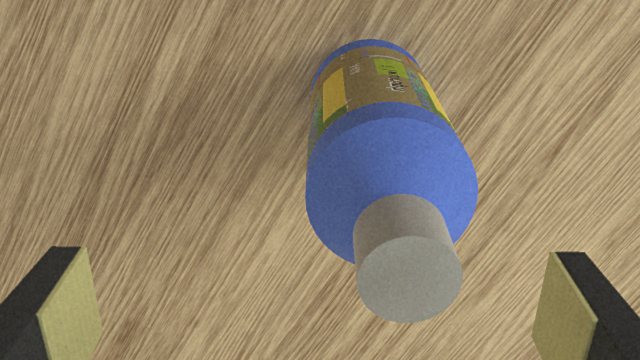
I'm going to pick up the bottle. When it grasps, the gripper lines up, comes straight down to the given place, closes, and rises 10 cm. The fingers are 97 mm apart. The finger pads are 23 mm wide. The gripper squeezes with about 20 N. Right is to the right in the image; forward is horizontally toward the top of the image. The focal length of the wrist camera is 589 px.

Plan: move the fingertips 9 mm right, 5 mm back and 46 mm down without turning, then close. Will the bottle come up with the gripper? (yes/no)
yes
